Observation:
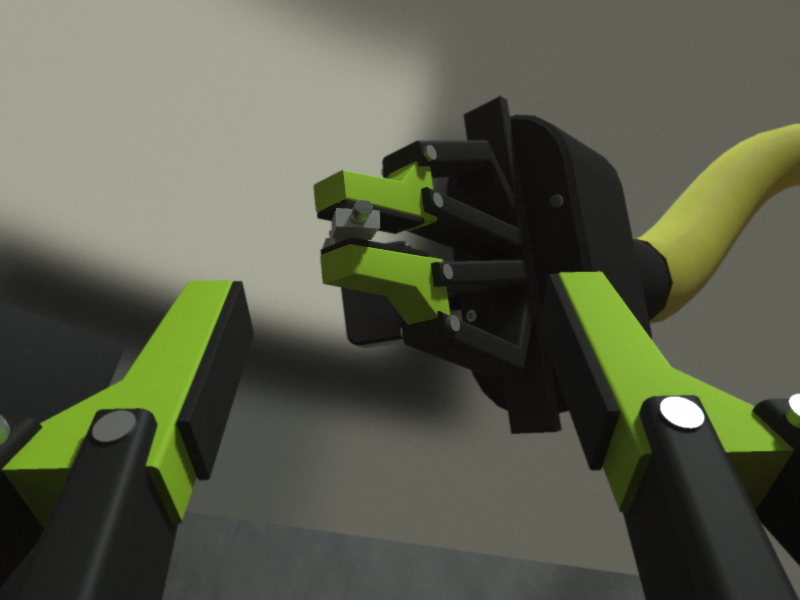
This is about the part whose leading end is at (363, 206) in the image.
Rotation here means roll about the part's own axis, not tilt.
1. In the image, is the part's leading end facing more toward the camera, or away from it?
toward
